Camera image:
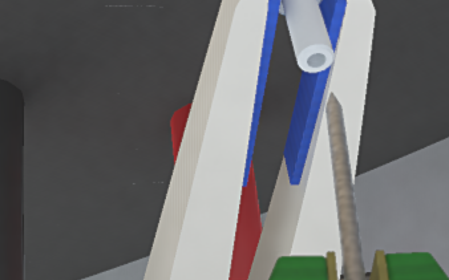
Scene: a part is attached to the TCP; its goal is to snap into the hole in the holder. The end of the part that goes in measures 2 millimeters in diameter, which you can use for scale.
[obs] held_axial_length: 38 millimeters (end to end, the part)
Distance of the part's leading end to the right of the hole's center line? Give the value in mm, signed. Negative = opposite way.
0.7
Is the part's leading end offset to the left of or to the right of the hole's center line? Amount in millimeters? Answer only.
right, 0.7 mm
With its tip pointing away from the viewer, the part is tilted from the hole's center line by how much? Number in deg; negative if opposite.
8
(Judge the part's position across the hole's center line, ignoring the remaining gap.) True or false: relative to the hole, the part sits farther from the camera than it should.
False
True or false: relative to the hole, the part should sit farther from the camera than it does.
True
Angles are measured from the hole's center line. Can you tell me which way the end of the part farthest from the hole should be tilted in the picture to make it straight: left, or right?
Right
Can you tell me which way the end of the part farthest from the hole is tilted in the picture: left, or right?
Left
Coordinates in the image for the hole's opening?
(316, 60)
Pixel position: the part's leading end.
(331, 92)
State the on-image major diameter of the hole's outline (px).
20 px
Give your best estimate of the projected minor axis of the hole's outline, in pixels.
14 px
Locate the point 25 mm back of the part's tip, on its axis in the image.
(352, 258)
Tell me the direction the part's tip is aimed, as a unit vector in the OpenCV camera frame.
[0.00, -0.59, 0.81]
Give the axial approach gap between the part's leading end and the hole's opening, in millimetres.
9.1 mm
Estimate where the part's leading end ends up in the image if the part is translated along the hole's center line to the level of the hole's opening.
(317, 43)
